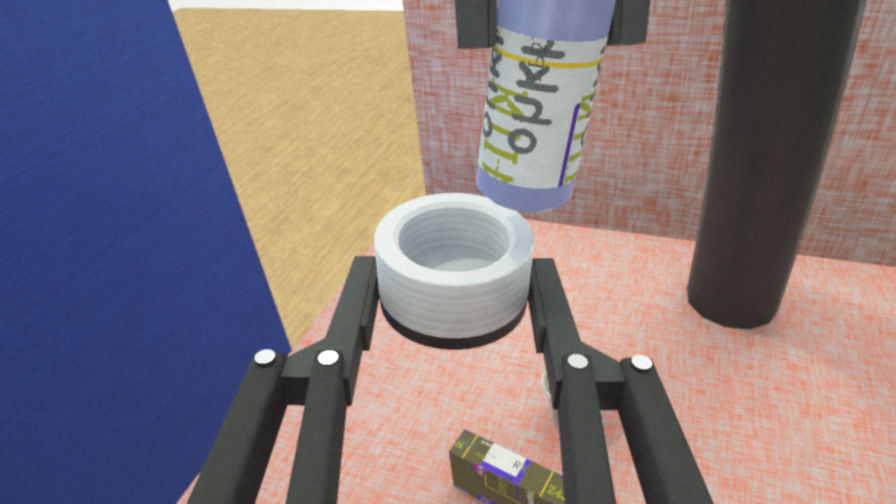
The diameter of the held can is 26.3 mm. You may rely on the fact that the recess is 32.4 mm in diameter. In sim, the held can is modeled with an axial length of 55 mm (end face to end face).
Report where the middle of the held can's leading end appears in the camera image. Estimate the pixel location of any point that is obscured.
[522, 191]
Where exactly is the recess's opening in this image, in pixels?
[454, 233]
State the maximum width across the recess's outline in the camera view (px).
113 px
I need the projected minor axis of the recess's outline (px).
65 px
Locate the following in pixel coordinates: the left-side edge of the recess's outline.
[398, 230]
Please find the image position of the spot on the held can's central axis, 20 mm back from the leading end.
[534, 123]
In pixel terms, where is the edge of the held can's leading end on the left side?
[482, 187]
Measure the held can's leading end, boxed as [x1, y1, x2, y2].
[483, 173, 562, 212]
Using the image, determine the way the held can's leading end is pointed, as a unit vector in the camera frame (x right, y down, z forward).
[-0.08, 0.82, 0.57]
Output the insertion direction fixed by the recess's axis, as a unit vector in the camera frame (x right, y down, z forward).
[0.00, 0.80, 0.60]
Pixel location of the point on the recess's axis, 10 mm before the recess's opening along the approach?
[454, 203]
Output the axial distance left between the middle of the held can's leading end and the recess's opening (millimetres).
12.5 mm
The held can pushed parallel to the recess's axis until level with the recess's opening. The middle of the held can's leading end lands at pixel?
[519, 229]
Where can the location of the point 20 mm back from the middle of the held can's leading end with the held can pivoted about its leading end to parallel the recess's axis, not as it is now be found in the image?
[529, 124]
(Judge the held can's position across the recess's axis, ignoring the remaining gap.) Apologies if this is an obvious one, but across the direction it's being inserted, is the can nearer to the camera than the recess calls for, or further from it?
further
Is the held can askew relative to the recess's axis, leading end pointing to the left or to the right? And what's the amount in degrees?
left, 4°
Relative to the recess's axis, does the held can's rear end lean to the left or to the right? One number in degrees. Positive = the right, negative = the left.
4
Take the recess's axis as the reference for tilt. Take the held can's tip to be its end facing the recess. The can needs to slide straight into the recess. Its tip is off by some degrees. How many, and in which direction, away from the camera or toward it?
2 degrees, toward the camera.
